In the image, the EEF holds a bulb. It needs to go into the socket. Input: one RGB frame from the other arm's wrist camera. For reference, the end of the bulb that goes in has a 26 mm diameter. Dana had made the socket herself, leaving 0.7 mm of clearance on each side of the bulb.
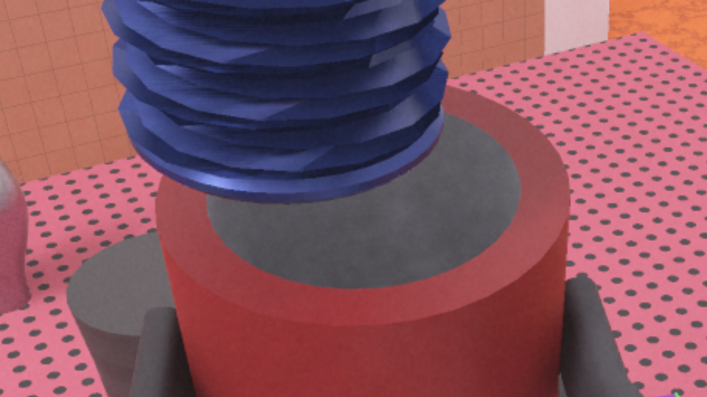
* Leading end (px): (288, 125)
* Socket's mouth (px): (364, 187)
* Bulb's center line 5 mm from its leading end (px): (284, 67)
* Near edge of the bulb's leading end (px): (293, 204)
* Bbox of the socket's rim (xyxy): [207, 101, 520, 288]
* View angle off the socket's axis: 54.1°
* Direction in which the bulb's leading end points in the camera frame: [-0.06, 0.76, 0.65]
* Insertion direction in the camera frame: [-0.01, 0.70, 0.71]
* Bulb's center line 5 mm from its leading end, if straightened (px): (281, 70)
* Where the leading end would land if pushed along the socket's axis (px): (299, 212)
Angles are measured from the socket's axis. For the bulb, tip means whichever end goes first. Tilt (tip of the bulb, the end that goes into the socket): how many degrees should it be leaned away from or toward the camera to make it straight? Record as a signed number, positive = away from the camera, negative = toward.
4.1°
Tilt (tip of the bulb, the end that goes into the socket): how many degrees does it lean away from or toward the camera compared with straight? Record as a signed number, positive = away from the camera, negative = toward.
-4.1°
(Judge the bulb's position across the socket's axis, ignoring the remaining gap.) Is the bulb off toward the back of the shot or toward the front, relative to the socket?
Toward the front
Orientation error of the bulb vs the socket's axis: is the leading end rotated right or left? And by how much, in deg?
Left, 3.3°
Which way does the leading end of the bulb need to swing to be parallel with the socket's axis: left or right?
Right
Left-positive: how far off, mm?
6 mm
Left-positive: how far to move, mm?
-6 mm
